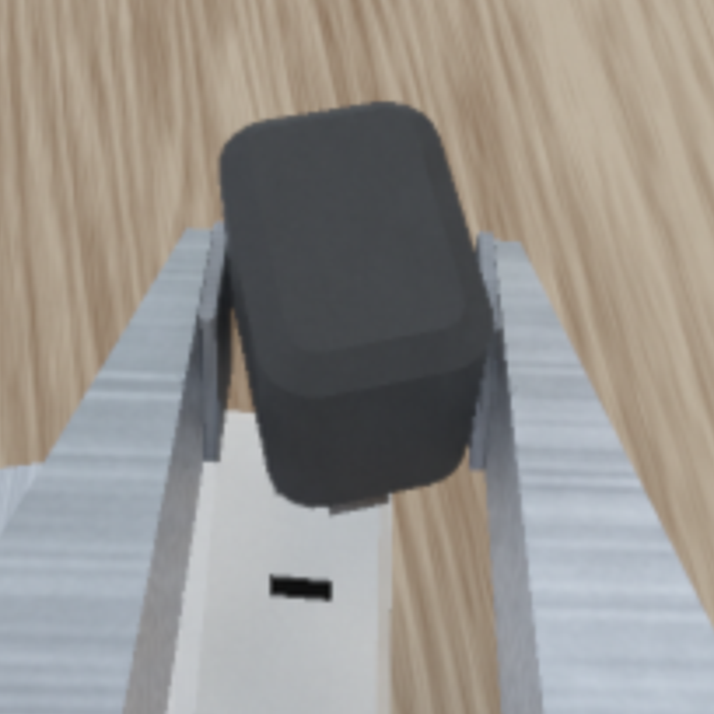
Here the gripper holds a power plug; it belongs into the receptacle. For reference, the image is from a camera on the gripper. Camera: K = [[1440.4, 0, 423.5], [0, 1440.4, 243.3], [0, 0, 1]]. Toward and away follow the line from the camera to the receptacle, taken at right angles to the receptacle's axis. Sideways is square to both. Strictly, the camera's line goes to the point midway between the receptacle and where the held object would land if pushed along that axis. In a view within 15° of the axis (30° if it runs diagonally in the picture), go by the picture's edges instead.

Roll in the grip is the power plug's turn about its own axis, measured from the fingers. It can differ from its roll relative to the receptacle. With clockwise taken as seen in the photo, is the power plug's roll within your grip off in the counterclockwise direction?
Yes
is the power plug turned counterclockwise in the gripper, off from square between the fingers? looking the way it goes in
yes
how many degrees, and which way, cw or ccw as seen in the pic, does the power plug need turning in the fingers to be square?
14.4° cw
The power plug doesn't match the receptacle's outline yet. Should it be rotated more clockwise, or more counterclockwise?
It should be rotated more clockwise.
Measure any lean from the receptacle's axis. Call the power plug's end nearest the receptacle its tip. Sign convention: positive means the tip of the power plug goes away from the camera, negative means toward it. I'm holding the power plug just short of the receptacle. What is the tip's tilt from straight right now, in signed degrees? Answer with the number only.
7.7
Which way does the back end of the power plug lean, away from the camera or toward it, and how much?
Toward the camera, 7.7 degrees.
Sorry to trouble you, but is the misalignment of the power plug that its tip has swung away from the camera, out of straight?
Yes
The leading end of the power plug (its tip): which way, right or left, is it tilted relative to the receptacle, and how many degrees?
Right, 8.7°
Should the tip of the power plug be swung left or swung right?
It should be swung left.
